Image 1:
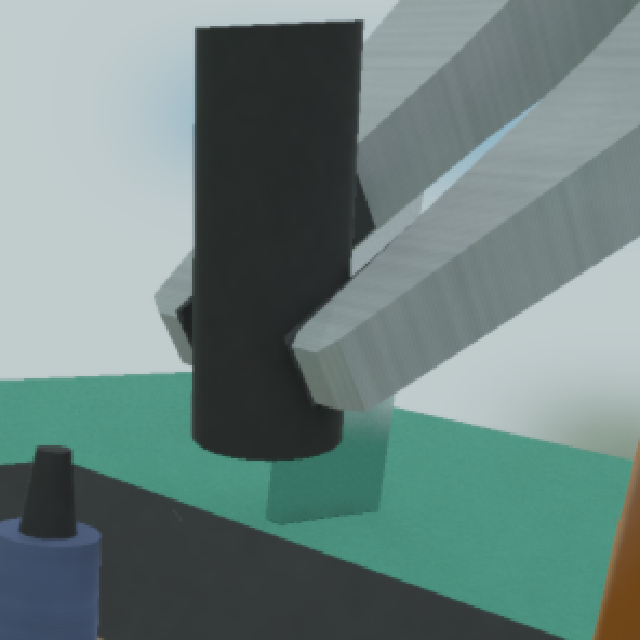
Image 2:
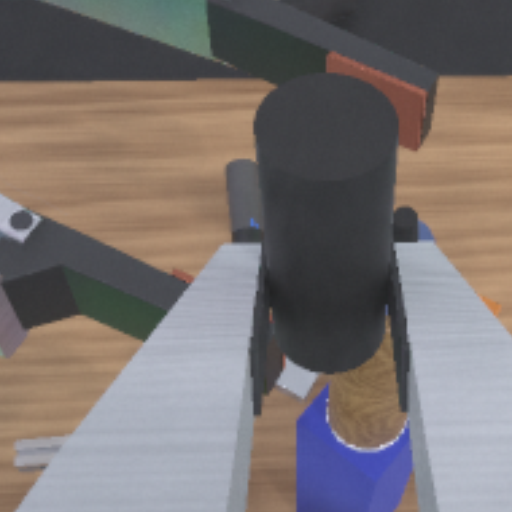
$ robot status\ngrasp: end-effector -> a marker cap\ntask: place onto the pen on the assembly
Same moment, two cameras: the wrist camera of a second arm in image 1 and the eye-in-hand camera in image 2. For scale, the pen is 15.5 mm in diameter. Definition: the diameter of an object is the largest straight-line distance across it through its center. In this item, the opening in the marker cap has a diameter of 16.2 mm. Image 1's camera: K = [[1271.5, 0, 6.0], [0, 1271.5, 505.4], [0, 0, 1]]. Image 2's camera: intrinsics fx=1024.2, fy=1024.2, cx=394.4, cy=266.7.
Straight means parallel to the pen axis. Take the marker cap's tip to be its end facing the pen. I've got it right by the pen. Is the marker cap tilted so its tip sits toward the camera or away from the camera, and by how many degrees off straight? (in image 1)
Tip away from the camera, 7°
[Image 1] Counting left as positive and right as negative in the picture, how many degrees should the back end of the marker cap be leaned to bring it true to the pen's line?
-5°
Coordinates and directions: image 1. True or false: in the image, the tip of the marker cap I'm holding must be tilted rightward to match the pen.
False
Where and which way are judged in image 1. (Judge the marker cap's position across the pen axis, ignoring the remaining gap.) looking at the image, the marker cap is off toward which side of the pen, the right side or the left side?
the right side
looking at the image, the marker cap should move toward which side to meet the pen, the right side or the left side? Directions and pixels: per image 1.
the left side
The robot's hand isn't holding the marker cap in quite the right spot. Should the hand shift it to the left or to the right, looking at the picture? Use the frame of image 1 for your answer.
It should shift it to the left.
